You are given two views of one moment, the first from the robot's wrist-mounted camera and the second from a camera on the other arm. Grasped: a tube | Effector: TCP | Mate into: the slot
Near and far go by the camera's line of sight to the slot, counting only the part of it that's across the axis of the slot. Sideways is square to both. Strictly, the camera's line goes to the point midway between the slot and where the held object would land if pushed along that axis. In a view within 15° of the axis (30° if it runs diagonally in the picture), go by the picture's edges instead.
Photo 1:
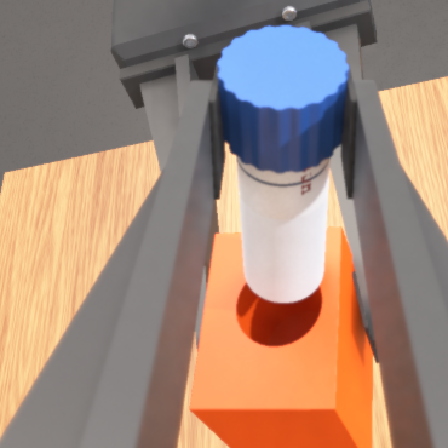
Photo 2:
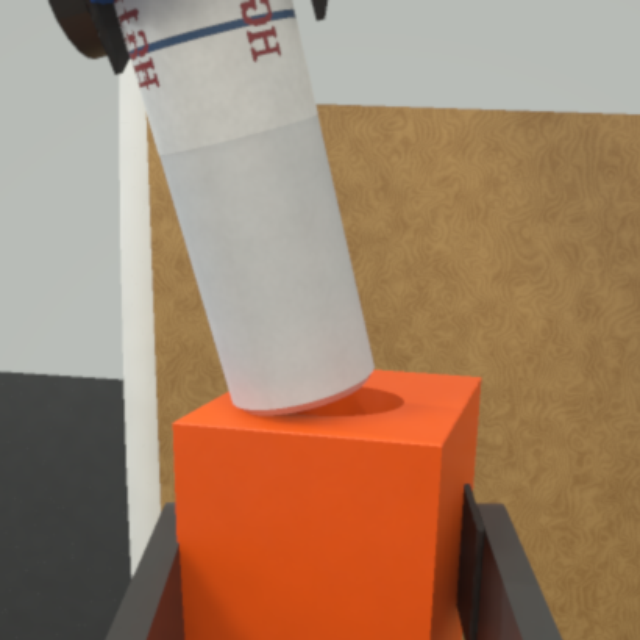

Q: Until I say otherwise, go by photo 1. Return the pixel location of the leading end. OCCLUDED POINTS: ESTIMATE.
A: (283, 271)
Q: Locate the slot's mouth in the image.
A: (278, 303)
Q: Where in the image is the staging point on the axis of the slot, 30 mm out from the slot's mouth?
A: (239, 235)
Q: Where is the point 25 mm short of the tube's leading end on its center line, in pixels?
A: (283, 196)
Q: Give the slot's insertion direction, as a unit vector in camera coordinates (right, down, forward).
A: [0.24, 0.59, 0.77]
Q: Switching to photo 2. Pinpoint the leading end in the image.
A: (305, 390)
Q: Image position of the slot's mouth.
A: (327, 399)
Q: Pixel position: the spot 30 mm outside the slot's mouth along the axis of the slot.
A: (332, 139)
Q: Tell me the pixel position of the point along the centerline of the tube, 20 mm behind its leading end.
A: (260, 218)
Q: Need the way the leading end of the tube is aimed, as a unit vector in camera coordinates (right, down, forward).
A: [0.22, 0.87, 0.44]
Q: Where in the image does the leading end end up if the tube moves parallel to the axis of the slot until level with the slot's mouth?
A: (304, 409)
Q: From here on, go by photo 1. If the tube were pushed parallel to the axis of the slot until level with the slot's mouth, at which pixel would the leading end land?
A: (286, 275)
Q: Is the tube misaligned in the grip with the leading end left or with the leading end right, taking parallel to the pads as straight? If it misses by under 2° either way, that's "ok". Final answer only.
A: ok
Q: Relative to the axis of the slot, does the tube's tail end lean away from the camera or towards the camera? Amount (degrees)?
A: 1° away
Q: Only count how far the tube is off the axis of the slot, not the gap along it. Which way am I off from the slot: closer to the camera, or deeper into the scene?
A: Deeper into the scene.
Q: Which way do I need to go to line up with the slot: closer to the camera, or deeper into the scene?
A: Closer to the camera.
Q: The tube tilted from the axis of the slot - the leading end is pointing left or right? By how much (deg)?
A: 16° left
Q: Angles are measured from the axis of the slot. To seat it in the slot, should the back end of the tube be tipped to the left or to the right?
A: left
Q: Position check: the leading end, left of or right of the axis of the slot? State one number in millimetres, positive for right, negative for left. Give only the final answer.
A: 4
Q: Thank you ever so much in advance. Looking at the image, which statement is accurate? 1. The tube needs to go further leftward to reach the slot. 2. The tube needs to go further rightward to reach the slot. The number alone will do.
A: 1
